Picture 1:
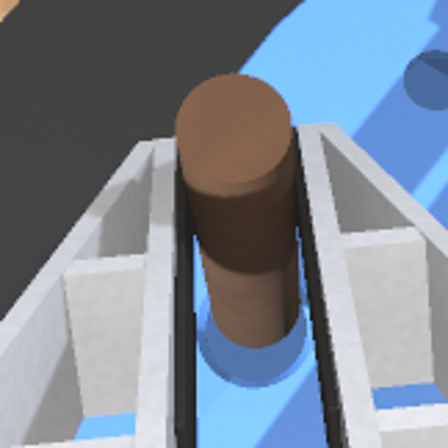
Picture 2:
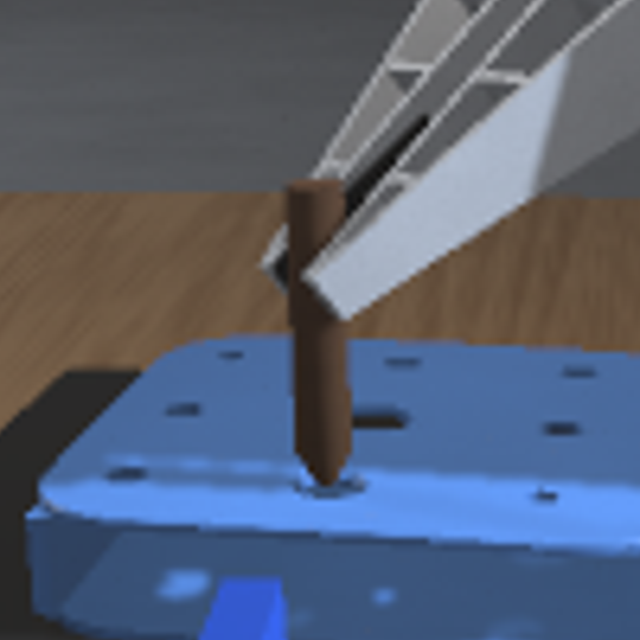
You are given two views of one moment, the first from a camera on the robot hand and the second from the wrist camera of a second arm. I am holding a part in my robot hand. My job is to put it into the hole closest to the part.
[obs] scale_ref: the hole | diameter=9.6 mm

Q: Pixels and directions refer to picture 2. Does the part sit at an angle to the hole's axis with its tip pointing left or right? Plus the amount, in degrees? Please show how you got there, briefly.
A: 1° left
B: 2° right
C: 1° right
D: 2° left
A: Tip at (325, 483)
30 mm back along its center line: (316, 276)
If it were straight, that would be at (323, 278)
The difference has a component of 6.1 px left
At about 7.29 px/mm, that's 6.1 / 7.29 = 0.8 mm
Its top leans asin(0.8 / 30) = 2° that way, so its tip points right
So: B

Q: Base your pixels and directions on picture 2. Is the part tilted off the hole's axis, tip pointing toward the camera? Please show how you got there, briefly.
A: If it were straight, the part would be seen about 70° from end-on
It's seen about 73° from end-on
Its top leans 73 - 70 = 3° away from the camera, so its tip points toward the camera
So: yes
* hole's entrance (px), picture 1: (255, 325)
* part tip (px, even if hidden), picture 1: (257, 319)
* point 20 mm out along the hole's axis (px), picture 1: (230, 252)
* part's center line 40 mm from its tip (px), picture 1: (235, 145)
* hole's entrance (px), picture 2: (329, 484)
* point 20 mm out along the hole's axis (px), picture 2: (328, 350)
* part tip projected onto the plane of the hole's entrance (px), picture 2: (325, 484)
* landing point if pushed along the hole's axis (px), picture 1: (258, 319)

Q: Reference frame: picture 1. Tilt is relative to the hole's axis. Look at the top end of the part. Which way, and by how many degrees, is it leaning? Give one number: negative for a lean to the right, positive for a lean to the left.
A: -3°

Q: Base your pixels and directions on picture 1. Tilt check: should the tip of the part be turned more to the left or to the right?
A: right
